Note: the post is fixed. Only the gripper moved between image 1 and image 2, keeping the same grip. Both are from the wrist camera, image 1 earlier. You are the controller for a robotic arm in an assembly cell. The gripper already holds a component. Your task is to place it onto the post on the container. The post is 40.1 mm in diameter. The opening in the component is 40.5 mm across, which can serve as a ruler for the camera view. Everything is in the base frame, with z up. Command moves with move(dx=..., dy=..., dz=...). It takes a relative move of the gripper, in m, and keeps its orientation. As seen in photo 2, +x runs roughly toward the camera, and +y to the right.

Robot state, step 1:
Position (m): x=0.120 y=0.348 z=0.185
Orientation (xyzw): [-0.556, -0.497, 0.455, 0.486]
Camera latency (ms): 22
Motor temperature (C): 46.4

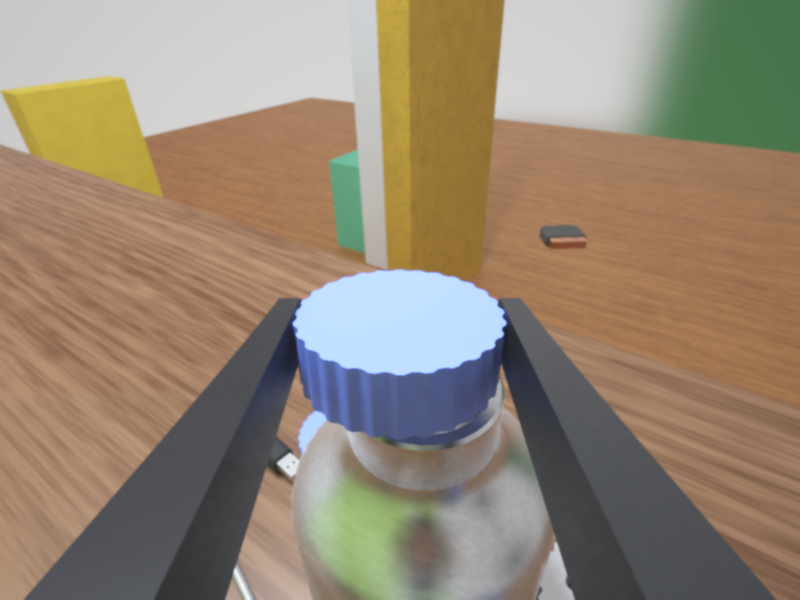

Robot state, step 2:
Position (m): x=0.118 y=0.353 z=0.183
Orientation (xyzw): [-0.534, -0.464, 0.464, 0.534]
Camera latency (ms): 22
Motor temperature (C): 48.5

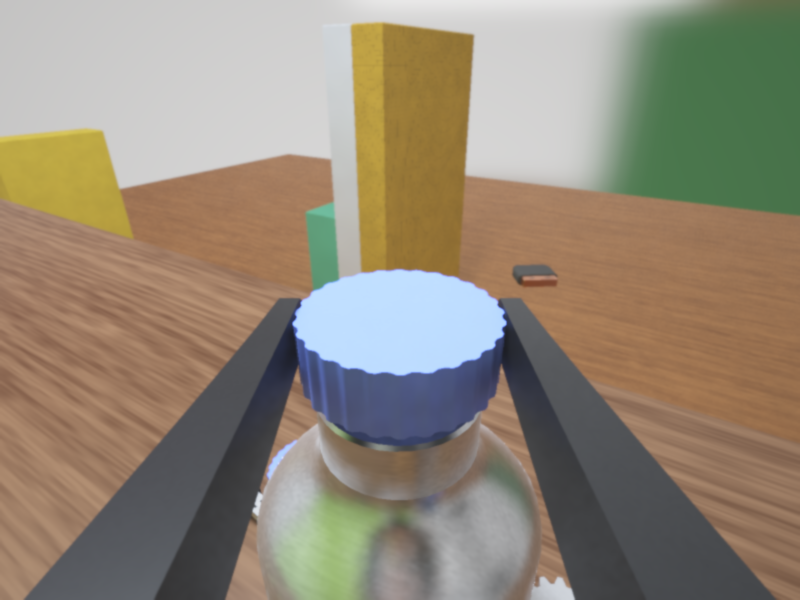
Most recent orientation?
[-0.534, -0.464, 0.464, 0.534]
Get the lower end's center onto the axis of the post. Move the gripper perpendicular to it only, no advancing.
move(dx=-0.003, dy=0.000, dz=0.000)
